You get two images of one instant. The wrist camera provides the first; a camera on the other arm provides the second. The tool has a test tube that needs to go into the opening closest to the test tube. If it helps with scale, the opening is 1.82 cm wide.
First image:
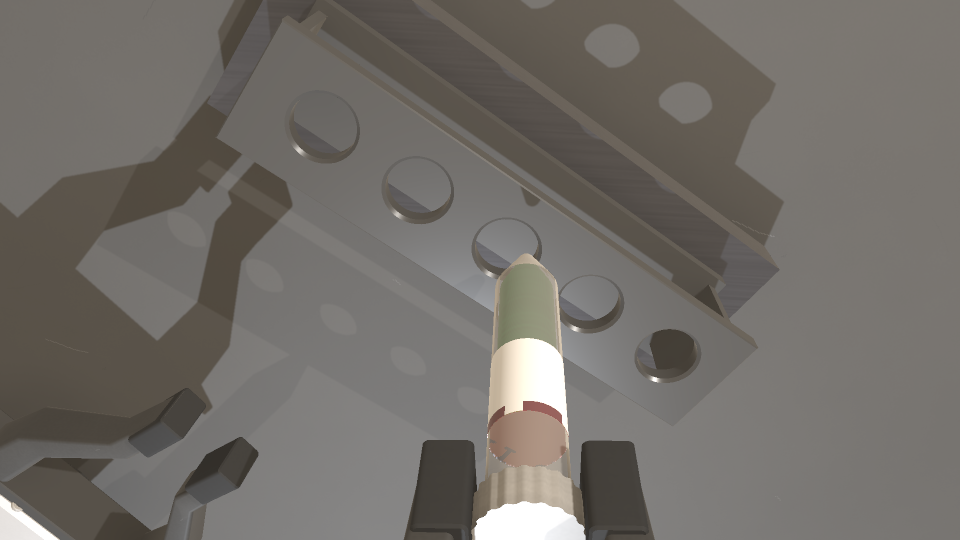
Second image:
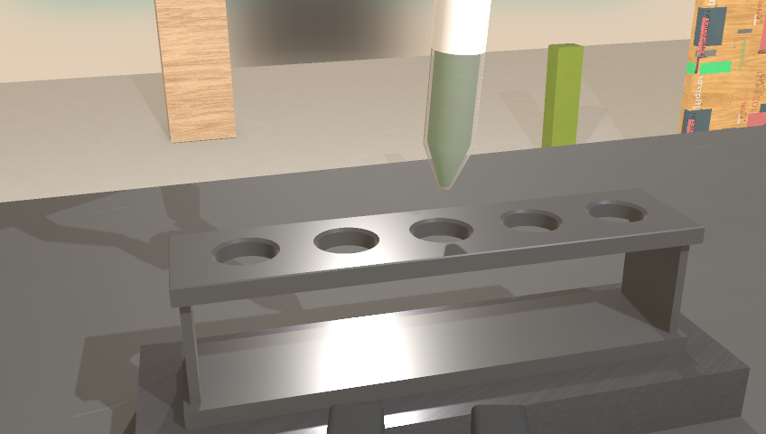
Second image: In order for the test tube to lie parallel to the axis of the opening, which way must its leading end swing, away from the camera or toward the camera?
toward
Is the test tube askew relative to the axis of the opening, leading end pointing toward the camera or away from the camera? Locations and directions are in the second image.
away
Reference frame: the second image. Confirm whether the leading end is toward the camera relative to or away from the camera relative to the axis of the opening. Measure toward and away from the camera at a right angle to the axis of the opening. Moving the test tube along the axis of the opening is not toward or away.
away
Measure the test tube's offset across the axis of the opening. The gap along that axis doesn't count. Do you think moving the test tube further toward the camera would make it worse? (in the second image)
No
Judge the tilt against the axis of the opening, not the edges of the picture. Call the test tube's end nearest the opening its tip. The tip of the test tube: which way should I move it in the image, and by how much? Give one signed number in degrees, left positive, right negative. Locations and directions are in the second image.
-4°
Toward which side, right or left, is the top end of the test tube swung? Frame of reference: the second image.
right
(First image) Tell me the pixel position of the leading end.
(526, 259)
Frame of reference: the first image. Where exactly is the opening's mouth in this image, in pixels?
(506, 249)
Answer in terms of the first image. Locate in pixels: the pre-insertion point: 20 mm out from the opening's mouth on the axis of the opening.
(505, 283)
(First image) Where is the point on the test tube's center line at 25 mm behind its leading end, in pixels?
(526, 315)
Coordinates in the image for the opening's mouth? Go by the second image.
(441, 229)
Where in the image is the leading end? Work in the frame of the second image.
(444, 187)
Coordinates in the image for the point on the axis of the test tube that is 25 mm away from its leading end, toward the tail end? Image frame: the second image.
(451, 111)
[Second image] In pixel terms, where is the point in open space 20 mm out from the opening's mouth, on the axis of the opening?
(442, 169)
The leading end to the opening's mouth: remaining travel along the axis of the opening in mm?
12 mm
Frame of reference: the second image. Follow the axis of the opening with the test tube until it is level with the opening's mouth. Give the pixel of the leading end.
(443, 222)
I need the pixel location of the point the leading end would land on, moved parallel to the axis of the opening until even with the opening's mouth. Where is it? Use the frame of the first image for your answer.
(525, 240)
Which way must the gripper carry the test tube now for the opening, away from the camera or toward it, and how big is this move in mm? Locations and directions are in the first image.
Away from the camera, 3 mm.
